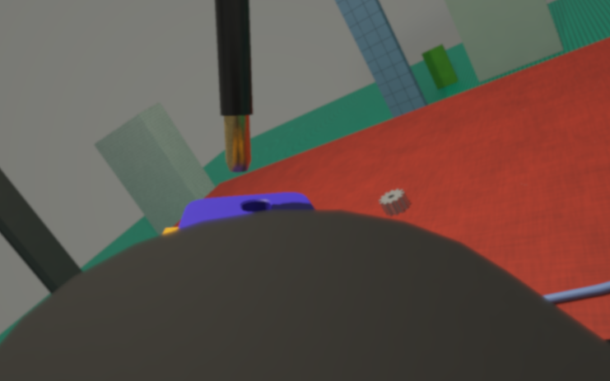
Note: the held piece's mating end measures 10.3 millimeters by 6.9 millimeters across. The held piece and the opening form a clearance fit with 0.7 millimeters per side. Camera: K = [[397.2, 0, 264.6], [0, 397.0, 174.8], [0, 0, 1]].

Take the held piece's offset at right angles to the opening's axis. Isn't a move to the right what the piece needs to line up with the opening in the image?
Yes
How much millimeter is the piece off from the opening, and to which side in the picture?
4.4 mm to the left
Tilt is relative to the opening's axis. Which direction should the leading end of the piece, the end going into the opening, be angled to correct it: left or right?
right
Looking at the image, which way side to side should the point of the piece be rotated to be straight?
Right
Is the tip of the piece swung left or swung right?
It's swung left.
